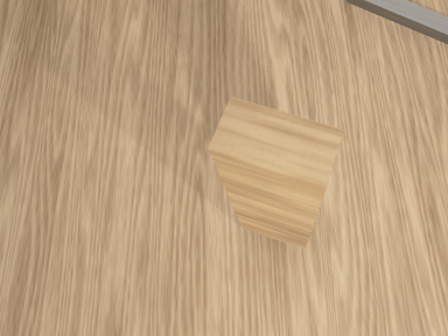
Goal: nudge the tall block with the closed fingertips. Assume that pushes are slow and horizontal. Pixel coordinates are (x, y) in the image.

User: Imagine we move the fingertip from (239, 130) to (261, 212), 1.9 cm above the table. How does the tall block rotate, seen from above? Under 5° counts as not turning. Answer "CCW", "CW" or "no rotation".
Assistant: CCW
